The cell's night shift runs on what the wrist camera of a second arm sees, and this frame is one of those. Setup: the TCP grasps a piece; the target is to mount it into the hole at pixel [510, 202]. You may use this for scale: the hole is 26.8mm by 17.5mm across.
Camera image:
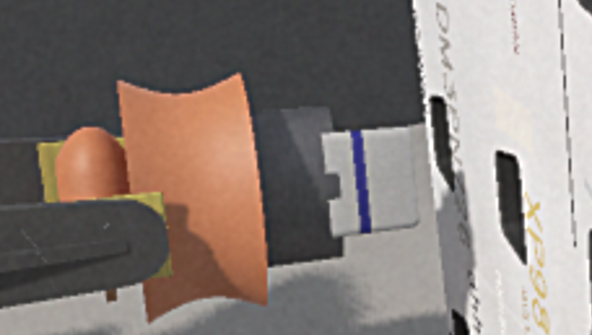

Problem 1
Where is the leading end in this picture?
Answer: [408, 175]
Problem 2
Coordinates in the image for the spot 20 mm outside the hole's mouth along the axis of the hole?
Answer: [429, 218]
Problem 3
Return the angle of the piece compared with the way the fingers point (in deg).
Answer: 0
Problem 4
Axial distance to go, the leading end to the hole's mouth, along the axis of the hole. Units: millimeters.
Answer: 16.3 mm
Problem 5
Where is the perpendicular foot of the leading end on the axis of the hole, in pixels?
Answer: [444, 215]
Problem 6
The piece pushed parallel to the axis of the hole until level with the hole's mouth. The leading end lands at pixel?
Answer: [469, 164]
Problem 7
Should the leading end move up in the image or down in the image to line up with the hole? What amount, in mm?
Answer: 11.6 mm down
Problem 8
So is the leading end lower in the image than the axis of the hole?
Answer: no
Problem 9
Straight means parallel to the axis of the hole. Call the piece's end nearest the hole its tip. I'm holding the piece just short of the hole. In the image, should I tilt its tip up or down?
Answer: Up
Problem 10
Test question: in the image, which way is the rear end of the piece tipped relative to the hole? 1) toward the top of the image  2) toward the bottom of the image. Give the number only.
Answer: 1
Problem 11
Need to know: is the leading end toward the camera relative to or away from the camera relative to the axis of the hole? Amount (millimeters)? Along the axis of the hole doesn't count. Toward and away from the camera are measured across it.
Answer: 30.6 mm away
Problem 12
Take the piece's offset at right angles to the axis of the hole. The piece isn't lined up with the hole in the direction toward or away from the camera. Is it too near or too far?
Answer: Too far
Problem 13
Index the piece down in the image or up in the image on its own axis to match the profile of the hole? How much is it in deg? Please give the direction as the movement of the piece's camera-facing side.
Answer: 13 degrees down
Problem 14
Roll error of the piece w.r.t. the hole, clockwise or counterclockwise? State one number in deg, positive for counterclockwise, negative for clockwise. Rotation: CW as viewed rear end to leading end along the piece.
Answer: 13
